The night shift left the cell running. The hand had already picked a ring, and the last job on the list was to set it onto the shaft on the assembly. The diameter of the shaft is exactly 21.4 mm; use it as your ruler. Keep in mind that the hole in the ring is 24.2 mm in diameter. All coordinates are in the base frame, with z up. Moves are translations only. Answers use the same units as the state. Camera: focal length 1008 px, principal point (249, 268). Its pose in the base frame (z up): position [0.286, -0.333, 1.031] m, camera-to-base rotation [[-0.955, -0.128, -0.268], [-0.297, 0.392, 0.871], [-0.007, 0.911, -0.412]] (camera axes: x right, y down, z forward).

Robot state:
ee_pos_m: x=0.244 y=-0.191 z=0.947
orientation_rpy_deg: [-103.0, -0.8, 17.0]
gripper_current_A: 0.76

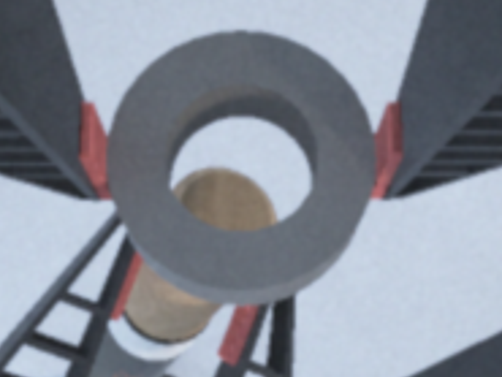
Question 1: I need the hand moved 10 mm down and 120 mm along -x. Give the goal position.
x=0.124 y=-0.191 z=0.937
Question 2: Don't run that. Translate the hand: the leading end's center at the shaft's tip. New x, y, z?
x=0.244 y=-0.181 z=0.949
